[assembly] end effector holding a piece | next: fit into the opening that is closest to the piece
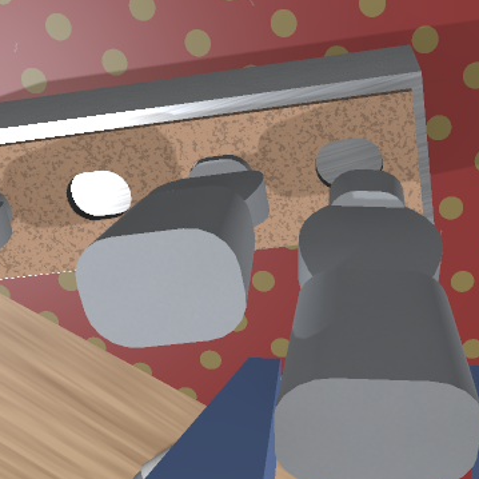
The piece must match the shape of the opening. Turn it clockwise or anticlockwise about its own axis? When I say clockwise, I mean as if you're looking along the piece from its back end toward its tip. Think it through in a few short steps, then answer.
Across its tip, its midline runs from (331, 192) to (401, 194)
Matched to the opening, that would run from (331, 197) to (401, 189)
So it's rolled about 10° clockwise
Answer: anticlockwise

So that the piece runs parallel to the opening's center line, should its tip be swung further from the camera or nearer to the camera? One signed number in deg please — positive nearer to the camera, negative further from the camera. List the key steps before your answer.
If it were straight, the piece would be seen about 18° from end-on
It's seen about 28° from end-on
Its back end leans 28 - 18 = 10° further from the camera, so its tip points nearer to the camera
Answer: -10

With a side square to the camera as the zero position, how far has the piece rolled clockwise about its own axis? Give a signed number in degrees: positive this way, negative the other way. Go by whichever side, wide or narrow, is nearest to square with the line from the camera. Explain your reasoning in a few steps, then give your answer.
Across its tip, its midline runs from (331, 192) to (401, 194)
Square to the camera, that would run from (331, 195) to (401, 191)
So it's rolled about 5° clockwise
Answer: +5

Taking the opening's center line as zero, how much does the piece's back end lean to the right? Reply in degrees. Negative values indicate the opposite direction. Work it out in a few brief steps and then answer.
Tip at (366, 193)
50 mm back along its center line: (372, 325)
If it were straight, that would be at (367, 283)
The difference has a component of 5.5 px to the right
At about 5.74 px/mm, that's 5.5 / 5.74 = 1.0 mm
Its back end leans asin(1.0 / 50) = 1° that way, so its tip points to the left
Answer: +1

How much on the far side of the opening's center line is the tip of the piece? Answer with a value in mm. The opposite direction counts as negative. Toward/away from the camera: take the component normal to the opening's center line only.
-0.6
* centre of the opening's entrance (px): (348, 164)
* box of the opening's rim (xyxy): [315, 138, 382, 190]
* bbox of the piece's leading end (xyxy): [331, 169, 401, 216]
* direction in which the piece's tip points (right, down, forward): [0.03, -0.59, 0.81]
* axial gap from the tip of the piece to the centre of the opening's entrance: 26.4 mm
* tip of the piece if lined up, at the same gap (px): (347, 195)
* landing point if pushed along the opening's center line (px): (365, 162)
